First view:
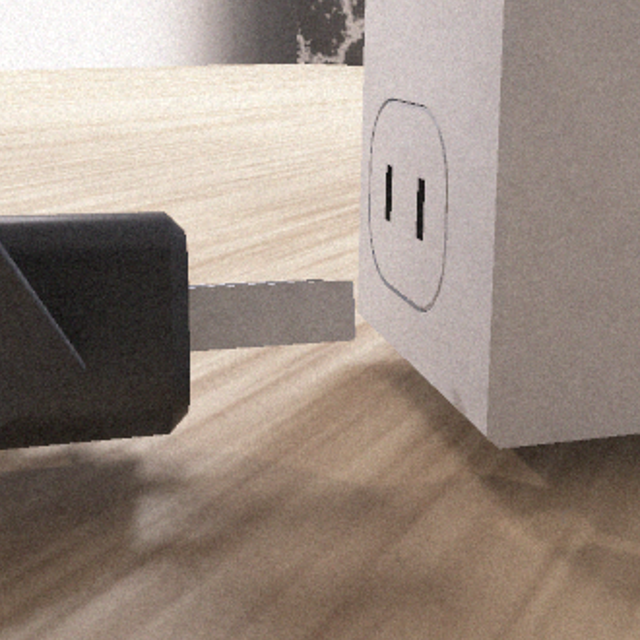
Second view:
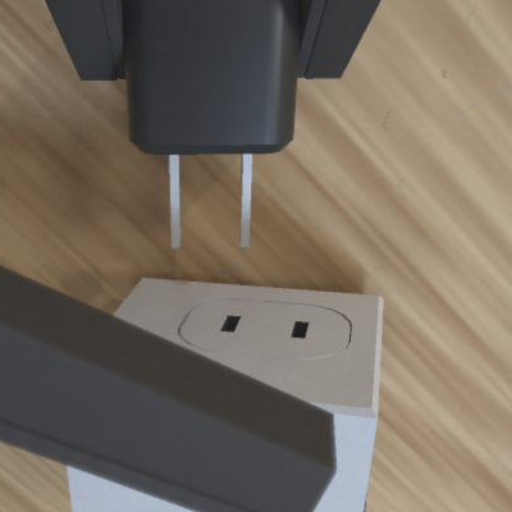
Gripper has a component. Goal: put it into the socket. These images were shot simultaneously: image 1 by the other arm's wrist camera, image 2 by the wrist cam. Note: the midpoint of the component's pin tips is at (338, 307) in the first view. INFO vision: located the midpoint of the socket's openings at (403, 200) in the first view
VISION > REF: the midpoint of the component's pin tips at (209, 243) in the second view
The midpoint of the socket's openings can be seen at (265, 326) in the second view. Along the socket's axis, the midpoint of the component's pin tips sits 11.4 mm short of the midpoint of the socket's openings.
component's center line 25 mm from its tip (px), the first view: (103, 321)
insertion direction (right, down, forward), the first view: [0.94, -0.01, 0.33]
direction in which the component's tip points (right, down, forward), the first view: [0.94, -0.01, 0.33]
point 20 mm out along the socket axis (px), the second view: (270, 215)
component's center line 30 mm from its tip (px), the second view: (211, 63)
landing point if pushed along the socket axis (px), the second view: (209, 301)
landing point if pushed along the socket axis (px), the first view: (434, 302)
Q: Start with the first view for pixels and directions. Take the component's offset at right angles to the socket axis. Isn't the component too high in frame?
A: No
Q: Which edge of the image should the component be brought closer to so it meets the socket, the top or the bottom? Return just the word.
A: top
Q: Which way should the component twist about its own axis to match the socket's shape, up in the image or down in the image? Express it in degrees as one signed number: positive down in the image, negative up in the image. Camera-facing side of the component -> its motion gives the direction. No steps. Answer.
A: 13
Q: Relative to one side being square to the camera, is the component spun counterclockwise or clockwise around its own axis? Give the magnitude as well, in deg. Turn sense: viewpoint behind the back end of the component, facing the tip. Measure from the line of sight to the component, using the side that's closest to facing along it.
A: clockwise, 3°
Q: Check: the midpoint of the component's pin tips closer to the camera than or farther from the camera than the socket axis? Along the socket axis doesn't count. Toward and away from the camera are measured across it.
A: closer
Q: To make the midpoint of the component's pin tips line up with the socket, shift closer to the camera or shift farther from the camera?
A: farther
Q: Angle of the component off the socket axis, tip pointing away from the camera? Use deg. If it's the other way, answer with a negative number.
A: 0
